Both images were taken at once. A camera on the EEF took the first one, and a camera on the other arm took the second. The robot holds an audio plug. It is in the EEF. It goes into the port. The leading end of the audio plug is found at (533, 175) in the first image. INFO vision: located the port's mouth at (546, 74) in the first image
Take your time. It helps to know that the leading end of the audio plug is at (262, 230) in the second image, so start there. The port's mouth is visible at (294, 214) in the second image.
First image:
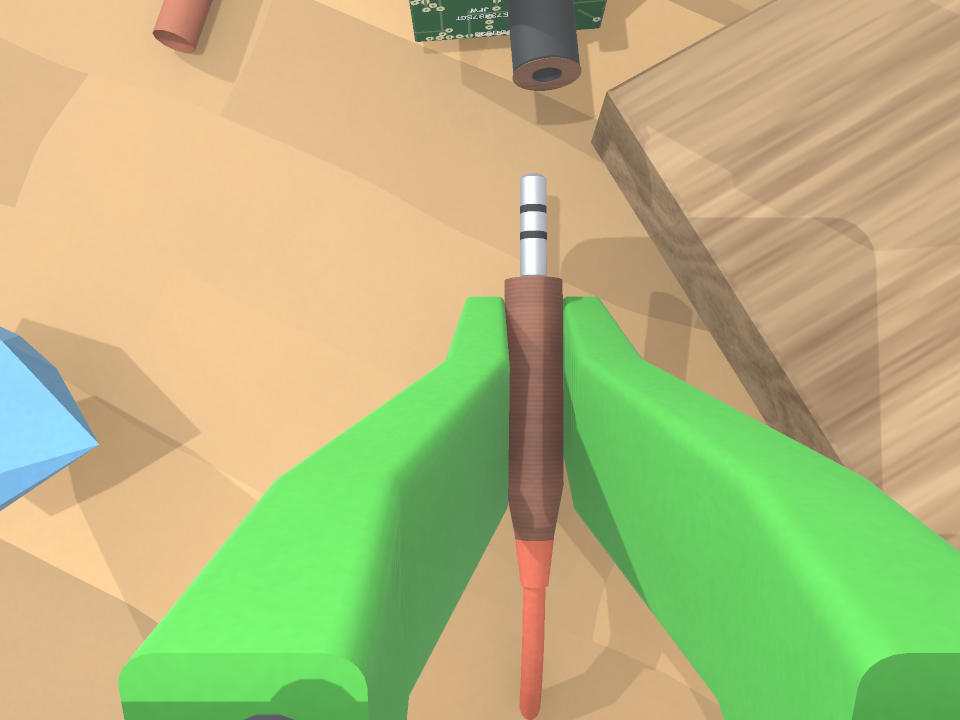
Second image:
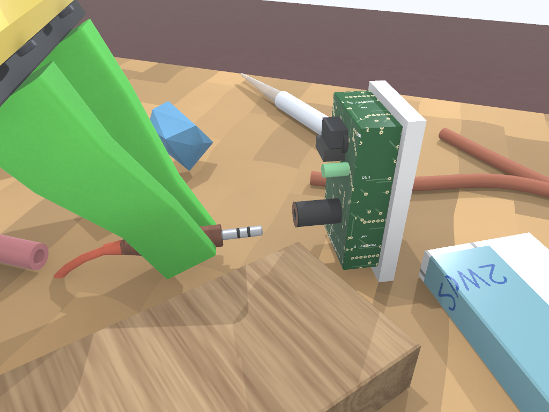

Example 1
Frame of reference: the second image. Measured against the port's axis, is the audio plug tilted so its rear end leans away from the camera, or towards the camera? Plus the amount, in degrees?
Away, 7°
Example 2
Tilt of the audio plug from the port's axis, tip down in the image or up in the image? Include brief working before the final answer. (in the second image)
Tip at (262, 230)
30 mm back along its center line: (174, 240)
If it were straight, that would be at (173, 238)
The difference has a component of 2.5 px down in the image
At about 2.99 px/mm, that's 2.5 / 2.99 = 0.8 mm
Its rear end leans asin(0.8 / 30) = 2° that way, so its tip points up in the image
Answer: Up
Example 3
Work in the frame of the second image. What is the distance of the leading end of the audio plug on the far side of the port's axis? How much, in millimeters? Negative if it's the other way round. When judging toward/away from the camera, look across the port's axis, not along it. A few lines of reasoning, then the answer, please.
The second image: tip at (262, 230), port at (294, 214)
The first image: tip at (533, 175), port at (546, 74)
Let g be the gap along the axis, d the offset away from the second image's camera, and s the offset downward in the second image
s ≈ 4.2 mm
In the second image it looks 11.5 mm out along the axis: 0.98 g + 0.19 d = 11.5
In the first image it looks -3.1 mm across the axis (right is positive): -0.86 d + 0.5 s = -3.1
Solving: g = 10.6 mm, d = 6.0 mm
Answer: +6.0
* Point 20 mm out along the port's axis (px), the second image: (234, 220)
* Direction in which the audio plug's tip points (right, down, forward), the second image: [0.99, -0.12, 0.03]
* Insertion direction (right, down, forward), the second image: [0.99, -0.09, 0.15]
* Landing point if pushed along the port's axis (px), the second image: (292, 227)
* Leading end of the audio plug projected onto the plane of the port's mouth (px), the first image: (526, 100)
